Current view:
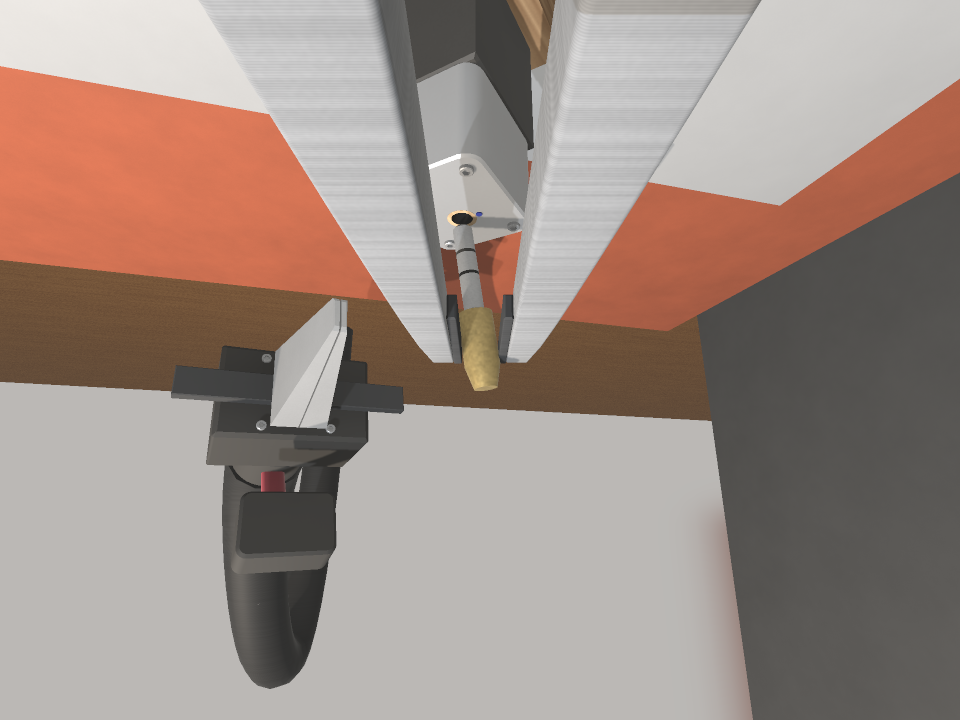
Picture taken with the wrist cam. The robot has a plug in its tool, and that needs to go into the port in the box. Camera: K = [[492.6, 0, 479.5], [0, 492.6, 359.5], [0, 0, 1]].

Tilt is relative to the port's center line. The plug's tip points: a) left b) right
a
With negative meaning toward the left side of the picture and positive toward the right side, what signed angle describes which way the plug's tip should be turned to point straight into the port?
+8°
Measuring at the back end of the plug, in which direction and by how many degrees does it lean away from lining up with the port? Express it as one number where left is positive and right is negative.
-8°
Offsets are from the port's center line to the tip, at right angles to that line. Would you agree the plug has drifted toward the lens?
No
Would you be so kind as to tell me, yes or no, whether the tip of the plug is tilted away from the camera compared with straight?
No
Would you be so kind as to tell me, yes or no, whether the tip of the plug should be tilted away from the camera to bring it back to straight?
Yes
